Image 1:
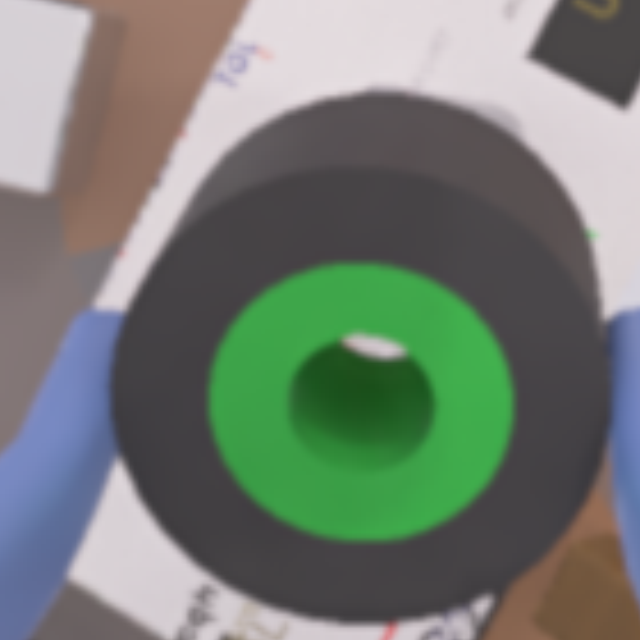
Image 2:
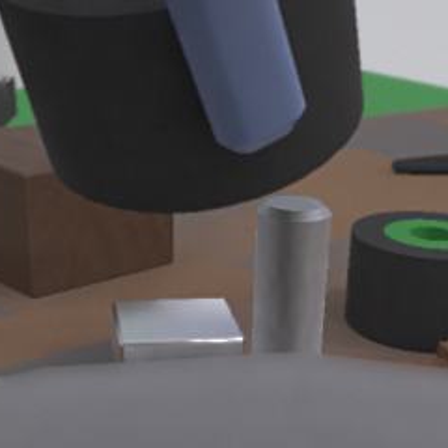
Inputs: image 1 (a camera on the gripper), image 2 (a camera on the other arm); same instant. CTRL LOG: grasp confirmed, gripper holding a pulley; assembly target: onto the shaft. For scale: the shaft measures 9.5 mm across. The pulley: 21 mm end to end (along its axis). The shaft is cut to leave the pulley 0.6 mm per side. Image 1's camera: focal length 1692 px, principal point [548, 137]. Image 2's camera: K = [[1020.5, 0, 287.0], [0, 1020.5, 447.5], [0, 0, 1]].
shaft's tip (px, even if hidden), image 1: [380, 135]
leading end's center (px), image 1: [385, 296]
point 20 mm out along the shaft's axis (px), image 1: [307, 128]
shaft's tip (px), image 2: [294, 203]
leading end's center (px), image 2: [206, 126]
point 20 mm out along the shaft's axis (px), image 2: [304, 34]
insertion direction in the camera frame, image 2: [-0.05, 0.88, 0.48]
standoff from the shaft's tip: 10.7 mm
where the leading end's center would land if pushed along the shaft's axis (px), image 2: [205, 219]
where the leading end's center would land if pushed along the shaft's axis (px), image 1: [419, 288]
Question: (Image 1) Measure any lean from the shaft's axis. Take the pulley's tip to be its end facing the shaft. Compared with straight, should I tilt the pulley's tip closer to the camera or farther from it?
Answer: Closer to the camera.
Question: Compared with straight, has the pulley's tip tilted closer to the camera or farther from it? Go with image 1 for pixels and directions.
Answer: Farther from the camera.
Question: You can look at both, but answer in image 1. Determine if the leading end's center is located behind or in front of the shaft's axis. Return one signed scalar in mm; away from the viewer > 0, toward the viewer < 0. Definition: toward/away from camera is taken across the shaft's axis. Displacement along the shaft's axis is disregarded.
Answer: -2.7
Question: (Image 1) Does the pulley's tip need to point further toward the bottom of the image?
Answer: Yes
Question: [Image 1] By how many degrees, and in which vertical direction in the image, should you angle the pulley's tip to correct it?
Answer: 19° down
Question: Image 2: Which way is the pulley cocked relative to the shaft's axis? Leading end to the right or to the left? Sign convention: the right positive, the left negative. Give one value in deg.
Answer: 11
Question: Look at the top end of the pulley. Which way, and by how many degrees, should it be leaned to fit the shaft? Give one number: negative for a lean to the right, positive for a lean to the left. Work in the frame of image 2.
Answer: -11°
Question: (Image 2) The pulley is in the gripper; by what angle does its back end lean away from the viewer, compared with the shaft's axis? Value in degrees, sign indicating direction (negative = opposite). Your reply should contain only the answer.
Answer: -18
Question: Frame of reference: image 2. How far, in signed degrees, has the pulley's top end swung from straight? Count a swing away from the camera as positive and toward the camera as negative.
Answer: -18°
